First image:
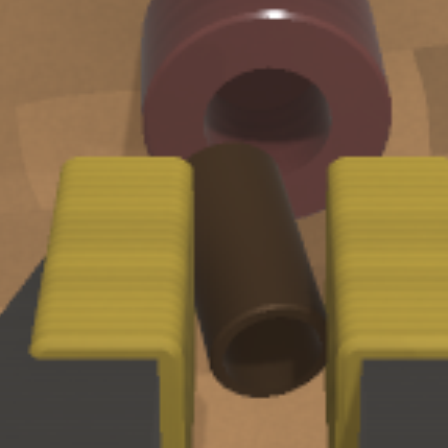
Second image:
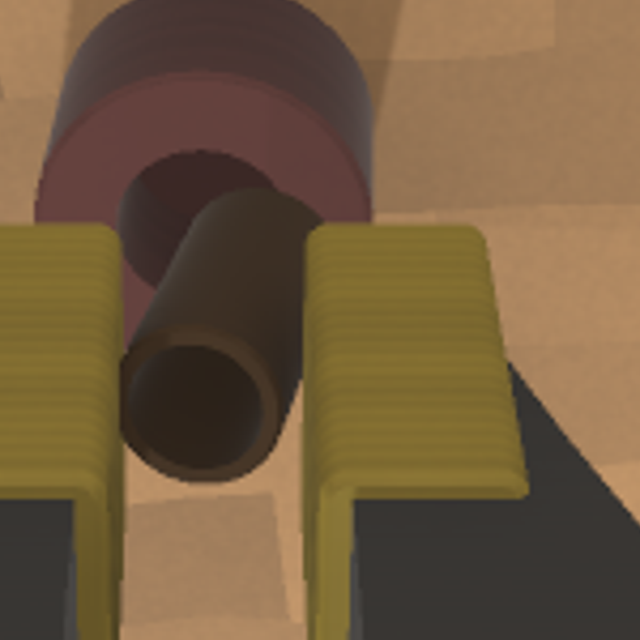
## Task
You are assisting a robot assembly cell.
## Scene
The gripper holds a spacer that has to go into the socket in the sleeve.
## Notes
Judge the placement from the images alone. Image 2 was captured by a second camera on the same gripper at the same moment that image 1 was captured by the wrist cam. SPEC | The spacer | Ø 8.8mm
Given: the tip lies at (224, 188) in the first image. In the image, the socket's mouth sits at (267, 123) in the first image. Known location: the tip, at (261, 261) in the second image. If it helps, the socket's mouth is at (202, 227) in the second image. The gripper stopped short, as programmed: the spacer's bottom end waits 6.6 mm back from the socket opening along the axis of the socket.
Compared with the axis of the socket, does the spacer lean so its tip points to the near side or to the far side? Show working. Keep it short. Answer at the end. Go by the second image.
Tip at (261, 261)
10 mm back along its center line: (226, 338)
If it were straight, that would be at (254, 356)
The difference has a component of 14.1 px to the near side
At about 16.52 px/mm, that's 14.1 / 16.52 = 0.9 mm
Its rear end leans asin(0.9 / 10) = 5° that way, so its tip points to the far side
So: Far side
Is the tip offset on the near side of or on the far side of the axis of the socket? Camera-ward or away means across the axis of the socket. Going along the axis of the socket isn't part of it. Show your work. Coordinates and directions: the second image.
The second image: tip at (261, 261), socket at (202, 227)
The first image: tip at (224, 188), socket at (267, 123)
Let g be the gap along the axis, d the offset away from the second image's camera, and s the offset to the right in the second image
s ≈ 3.5 mm
In the second image it looks 1.5 mm out along the axis: 0.49 g + 0.87 d - 0.02 s = 1.5
In the first image it looks 4.6 mm out along the axis: 0.53 g - 0.83 d - 0.15 s = 4.6
Solving: g = 6.6 mm, d = -1.9 mm
So: Near side
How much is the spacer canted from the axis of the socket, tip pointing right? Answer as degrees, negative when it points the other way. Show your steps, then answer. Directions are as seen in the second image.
Tip at (261, 261)
10 mm back along its center line: (226, 338)
If it were straight, that would be at (254, 356)
The difference has a component of 28.8 px left
At about 19.22 px/mm, that's 28.8 / 19.22 = 1.5 mm
Its rear end leans asin(1.5 / 10) = 9° that way, so its tip points right
So: 9
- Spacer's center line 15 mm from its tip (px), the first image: (263, 323)
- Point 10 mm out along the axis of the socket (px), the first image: (275, 195)
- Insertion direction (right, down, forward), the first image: [-0.06, -0.48, 0.88]
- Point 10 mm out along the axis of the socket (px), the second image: (192, 316)
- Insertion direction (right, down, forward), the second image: [0.06, -0.41, 0.91]
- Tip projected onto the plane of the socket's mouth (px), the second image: (265, 205)
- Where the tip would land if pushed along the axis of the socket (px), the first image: (221, 141)
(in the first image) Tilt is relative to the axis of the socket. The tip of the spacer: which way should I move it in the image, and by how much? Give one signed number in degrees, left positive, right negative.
-8°
